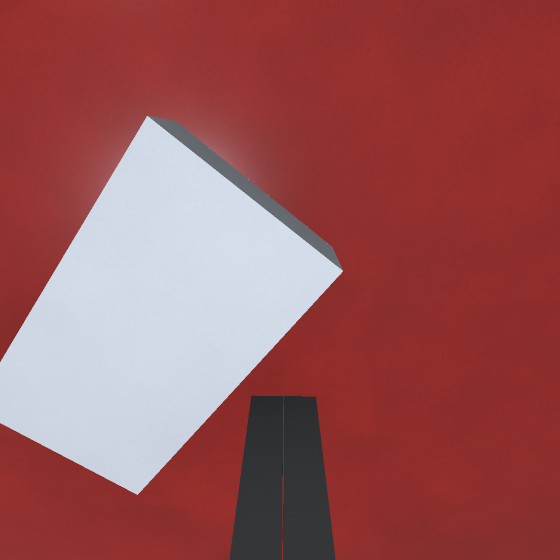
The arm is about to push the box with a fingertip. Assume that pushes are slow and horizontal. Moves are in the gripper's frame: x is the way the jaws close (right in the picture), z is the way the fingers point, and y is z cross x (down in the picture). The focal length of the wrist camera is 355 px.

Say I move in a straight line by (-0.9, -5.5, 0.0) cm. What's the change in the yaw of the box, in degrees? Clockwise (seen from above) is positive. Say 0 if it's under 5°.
-29
